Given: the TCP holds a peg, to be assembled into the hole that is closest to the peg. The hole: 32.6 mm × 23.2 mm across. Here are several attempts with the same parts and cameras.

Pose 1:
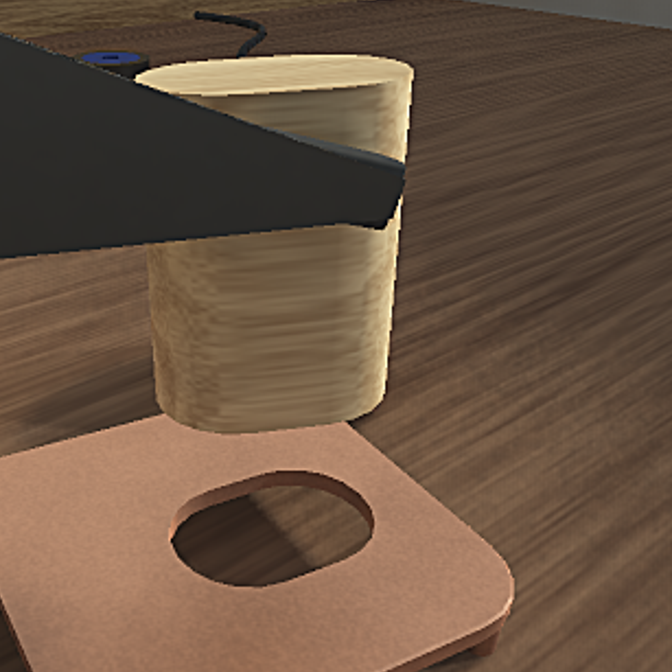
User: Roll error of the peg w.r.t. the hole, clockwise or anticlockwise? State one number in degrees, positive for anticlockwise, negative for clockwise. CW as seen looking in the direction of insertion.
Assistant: -18.1
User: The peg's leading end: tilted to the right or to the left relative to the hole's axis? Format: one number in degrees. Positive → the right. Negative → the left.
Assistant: 2.7
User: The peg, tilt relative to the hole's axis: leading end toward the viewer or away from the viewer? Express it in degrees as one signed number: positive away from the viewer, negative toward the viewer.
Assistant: -1.5
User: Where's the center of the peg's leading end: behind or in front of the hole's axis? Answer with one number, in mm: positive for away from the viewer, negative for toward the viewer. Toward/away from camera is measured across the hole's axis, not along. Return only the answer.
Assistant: -1.1
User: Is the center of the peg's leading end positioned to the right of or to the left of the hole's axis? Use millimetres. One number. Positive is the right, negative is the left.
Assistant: -1.7
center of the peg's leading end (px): (269, 387)

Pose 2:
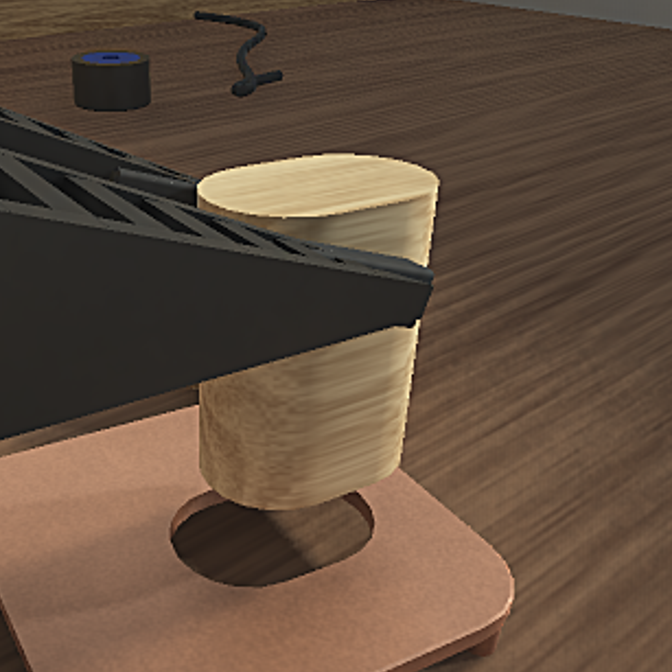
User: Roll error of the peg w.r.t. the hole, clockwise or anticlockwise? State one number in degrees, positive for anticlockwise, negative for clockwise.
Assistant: 1.5
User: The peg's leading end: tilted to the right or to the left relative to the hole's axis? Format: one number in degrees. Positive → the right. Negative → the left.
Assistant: 1.1
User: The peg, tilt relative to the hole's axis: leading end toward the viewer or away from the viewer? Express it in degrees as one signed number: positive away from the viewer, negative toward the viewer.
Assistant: -1.5
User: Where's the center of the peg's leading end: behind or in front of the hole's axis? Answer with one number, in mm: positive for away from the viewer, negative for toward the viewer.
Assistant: 2.5
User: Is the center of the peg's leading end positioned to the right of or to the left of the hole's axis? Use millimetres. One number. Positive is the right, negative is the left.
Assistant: 3.3
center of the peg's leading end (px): (300, 455)

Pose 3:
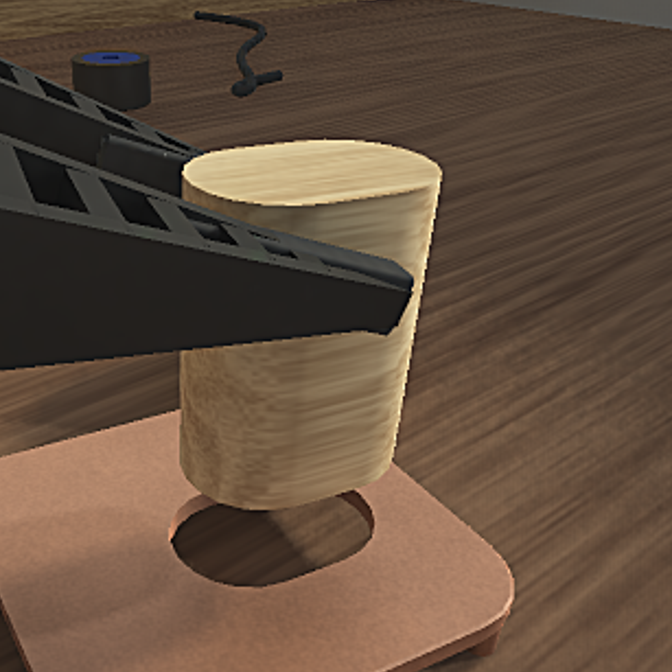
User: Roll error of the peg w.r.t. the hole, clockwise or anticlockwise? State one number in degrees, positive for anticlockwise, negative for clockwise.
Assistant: -2.5
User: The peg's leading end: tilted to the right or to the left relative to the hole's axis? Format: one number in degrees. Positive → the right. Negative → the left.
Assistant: -0.6
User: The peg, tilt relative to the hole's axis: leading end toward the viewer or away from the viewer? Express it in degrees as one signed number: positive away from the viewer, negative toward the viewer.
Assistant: -0.2
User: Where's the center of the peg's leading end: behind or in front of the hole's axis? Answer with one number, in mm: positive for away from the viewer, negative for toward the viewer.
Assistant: -1.7
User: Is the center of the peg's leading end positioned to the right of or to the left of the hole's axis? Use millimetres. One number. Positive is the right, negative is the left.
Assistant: 1.3
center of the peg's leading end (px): (286, 452)

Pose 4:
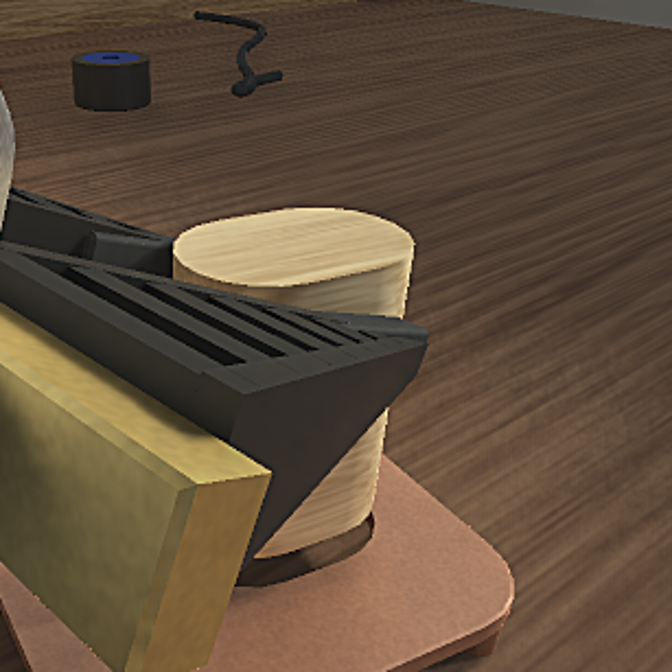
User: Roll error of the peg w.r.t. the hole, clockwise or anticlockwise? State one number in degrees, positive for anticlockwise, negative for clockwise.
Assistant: 0.0
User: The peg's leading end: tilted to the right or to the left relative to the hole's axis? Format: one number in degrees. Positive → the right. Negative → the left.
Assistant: -0.3
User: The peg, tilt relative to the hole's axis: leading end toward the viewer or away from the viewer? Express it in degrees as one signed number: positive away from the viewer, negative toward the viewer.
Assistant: 0.0
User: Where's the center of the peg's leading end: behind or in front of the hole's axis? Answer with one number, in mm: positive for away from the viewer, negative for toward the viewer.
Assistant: 0.0
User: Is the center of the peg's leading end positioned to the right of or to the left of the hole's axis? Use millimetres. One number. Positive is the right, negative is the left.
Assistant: -0.1
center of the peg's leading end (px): (274, 499)

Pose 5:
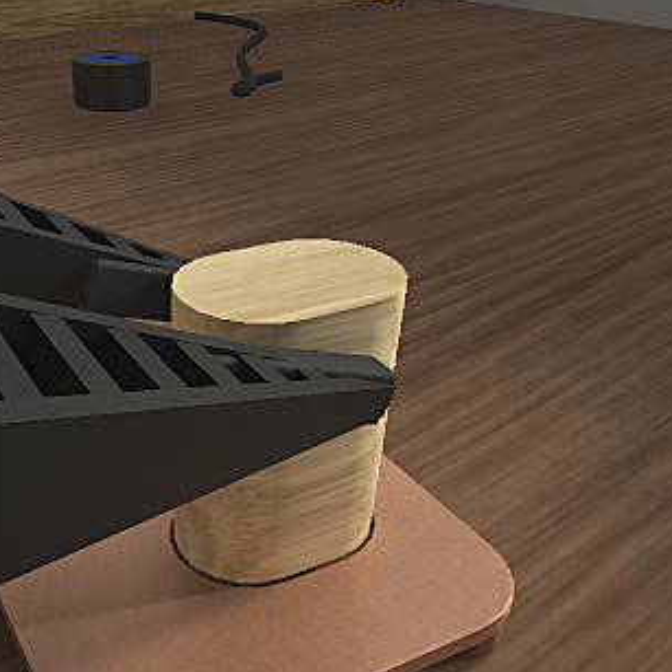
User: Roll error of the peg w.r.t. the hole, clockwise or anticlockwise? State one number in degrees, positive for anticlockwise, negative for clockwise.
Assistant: 0.0
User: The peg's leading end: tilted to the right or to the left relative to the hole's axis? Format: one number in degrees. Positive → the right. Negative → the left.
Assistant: 0.0
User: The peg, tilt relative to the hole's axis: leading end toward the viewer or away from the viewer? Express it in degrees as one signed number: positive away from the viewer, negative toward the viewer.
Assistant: 0.0
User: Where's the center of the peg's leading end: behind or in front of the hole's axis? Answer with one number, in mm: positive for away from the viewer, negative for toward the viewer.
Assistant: 0.0
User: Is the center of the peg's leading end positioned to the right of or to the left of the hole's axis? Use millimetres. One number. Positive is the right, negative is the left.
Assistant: 0.0
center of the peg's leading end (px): (272, 522)
